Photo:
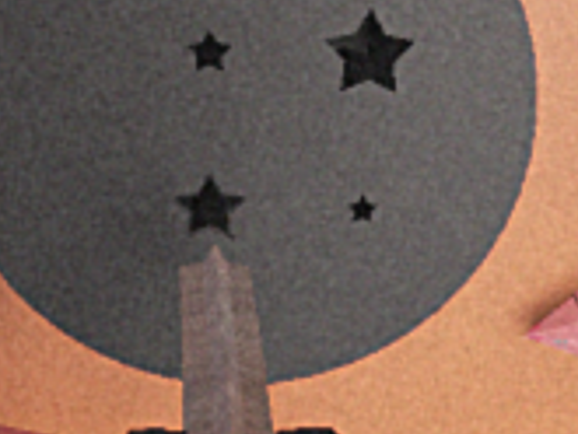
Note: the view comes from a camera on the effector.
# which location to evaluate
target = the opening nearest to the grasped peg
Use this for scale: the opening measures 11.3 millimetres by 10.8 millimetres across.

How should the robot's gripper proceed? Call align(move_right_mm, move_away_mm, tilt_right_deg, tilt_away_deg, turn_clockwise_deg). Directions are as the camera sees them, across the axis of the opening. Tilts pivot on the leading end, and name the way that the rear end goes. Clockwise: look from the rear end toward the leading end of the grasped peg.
align(0.0, 0.1, 0, 0, 0)
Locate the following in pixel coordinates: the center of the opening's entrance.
(209, 209)
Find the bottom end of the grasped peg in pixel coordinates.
(214, 275)
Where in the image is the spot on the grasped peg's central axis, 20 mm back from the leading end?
(219, 329)
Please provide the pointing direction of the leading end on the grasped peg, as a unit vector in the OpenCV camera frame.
[0.01, -0.48, 0.88]
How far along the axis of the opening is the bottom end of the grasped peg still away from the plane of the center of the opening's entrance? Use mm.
32.4 mm
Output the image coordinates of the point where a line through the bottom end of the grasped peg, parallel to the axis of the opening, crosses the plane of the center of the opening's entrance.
(209, 208)
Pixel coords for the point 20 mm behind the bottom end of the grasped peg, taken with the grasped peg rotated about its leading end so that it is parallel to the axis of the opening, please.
(219, 329)
